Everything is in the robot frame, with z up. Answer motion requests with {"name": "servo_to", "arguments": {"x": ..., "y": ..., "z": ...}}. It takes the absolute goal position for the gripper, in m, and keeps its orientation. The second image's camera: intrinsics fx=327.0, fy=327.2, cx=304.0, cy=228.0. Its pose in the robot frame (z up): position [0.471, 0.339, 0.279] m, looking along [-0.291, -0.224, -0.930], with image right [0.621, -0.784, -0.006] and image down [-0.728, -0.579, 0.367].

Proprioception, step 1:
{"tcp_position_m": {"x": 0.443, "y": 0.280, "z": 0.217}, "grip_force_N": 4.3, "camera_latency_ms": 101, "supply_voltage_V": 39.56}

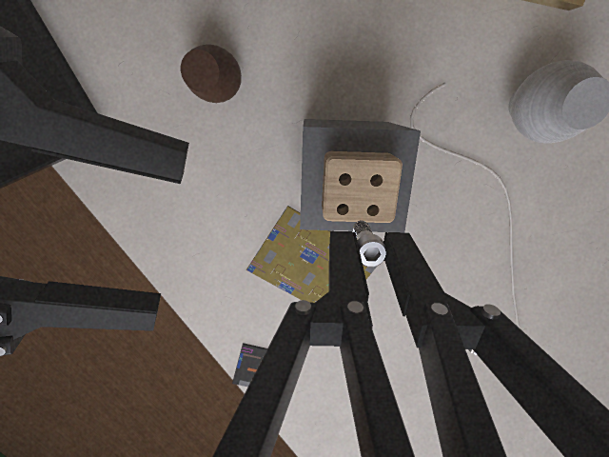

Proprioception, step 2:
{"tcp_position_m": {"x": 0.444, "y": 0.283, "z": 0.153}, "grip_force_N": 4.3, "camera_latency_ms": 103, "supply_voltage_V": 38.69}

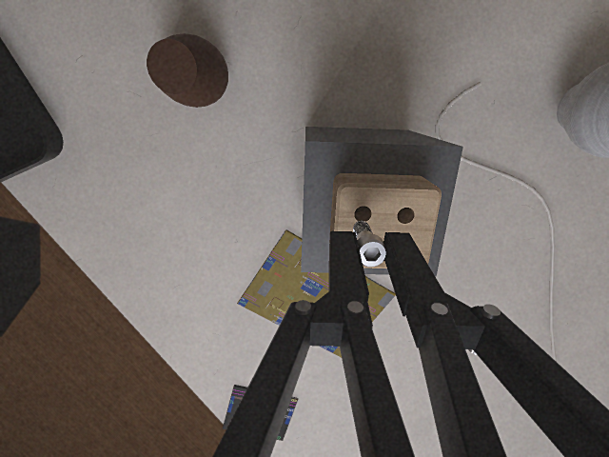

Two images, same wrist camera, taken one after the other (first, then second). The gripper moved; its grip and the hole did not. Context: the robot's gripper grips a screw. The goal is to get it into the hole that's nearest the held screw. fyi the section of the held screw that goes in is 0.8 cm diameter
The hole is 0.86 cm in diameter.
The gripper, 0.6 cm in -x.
{"name": "servo_to", "arguments": {"x": 0.438, "y": 0.283, "z": 0.153}}
